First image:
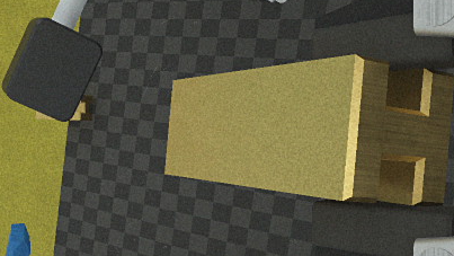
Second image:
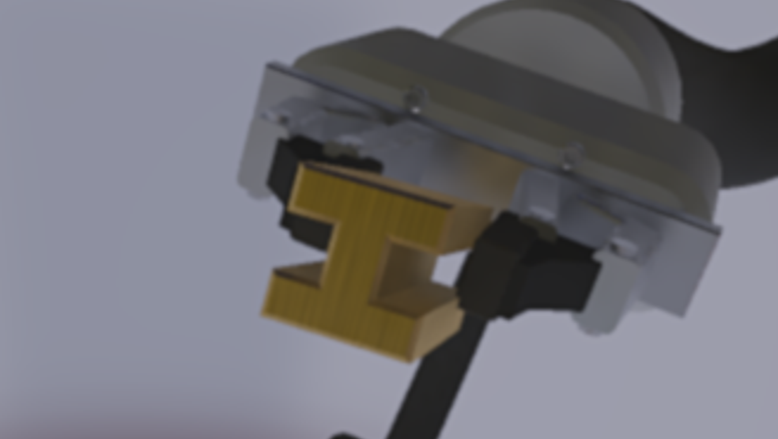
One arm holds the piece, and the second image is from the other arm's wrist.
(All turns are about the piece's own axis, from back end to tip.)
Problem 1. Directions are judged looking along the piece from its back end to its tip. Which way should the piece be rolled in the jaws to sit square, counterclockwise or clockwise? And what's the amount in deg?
counterclockwise, 5 degrees
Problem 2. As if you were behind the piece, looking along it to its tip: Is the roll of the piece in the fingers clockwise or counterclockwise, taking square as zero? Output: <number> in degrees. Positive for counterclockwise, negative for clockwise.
-5
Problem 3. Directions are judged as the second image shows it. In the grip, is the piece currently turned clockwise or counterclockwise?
counterclockwise
